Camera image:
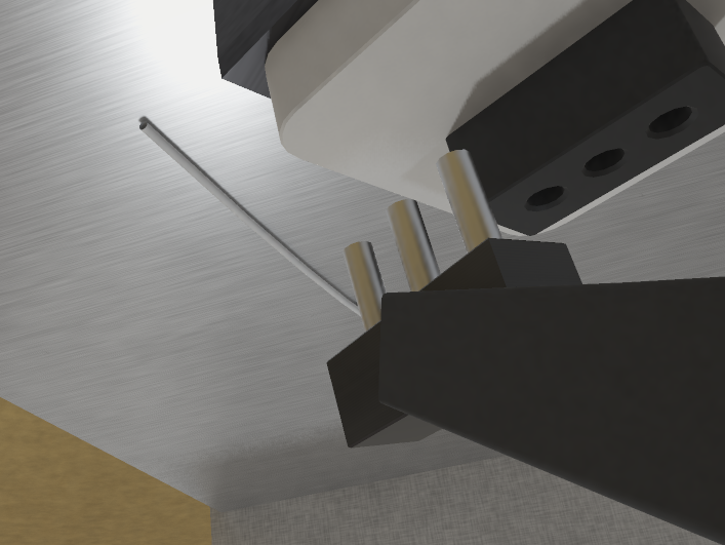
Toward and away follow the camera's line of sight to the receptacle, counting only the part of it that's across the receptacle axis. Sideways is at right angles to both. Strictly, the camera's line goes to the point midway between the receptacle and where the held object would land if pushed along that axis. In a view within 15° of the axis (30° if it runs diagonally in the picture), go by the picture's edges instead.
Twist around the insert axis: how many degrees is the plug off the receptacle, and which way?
12°, counterclockwise
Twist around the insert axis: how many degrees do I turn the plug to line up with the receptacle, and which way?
12°, clockwise
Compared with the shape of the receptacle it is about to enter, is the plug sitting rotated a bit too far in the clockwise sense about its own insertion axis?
No
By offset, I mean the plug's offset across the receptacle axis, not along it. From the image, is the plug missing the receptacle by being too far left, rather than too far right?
Yes
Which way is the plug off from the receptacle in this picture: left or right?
left
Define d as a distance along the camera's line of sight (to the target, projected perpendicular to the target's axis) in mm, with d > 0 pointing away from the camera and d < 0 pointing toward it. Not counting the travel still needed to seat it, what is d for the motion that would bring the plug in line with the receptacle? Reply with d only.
29.7
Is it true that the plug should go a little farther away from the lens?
Yes
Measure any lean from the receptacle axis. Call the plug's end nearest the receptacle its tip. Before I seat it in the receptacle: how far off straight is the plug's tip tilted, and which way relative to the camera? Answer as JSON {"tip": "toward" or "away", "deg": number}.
{"tip": "toward", "deg": 3}
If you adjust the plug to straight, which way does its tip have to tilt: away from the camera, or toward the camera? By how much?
Away from the camera, 3 degrees
